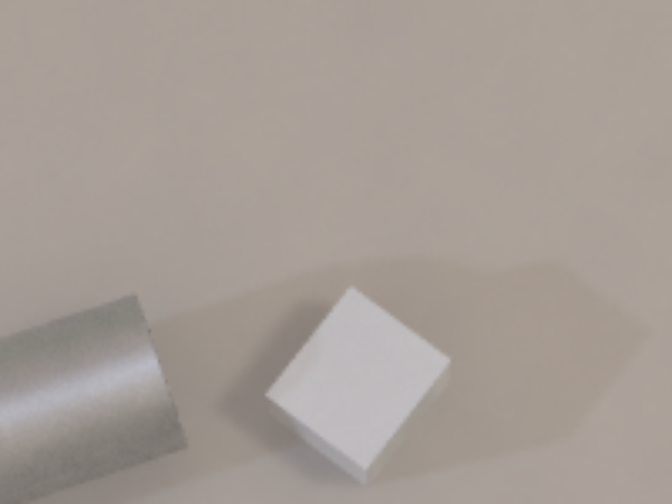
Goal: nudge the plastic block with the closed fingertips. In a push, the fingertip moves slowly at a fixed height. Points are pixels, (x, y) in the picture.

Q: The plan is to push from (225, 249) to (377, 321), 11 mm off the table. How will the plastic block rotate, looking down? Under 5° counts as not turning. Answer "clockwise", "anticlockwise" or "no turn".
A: clockwise

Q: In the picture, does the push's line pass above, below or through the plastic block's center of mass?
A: Above it

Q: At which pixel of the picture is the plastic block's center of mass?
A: (359, 387)
